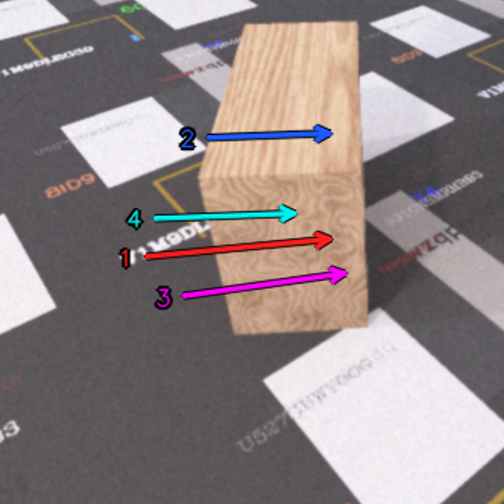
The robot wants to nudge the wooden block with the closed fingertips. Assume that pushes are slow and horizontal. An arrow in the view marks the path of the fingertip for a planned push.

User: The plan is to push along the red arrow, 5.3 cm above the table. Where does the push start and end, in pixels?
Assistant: From (146, 256) to (329, 239)

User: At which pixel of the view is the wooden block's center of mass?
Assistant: (301, 163)

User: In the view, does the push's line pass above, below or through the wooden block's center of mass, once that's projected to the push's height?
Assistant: Below it

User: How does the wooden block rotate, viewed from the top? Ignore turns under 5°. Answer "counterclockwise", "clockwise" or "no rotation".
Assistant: counterclockwise
